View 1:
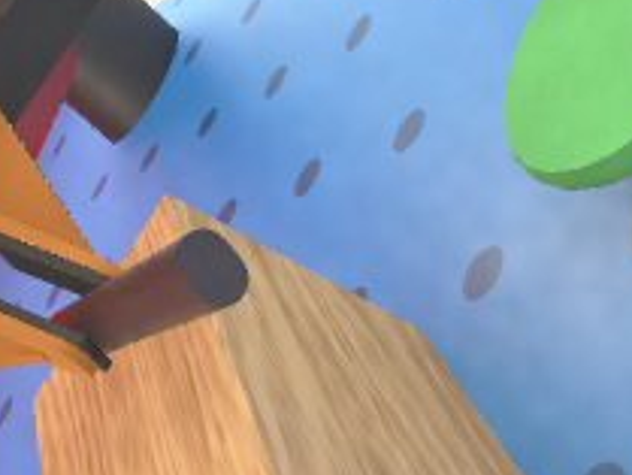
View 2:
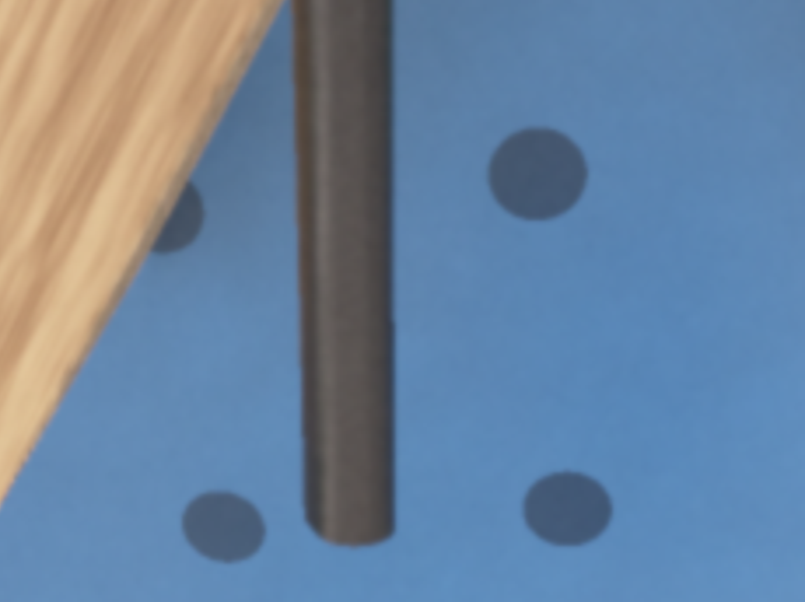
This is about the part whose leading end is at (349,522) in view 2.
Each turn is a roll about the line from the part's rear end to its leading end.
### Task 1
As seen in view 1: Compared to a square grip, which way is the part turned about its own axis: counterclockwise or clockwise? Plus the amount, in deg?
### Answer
19 degrees clockwise

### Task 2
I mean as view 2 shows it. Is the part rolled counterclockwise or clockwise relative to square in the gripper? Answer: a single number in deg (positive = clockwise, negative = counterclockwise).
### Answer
-19
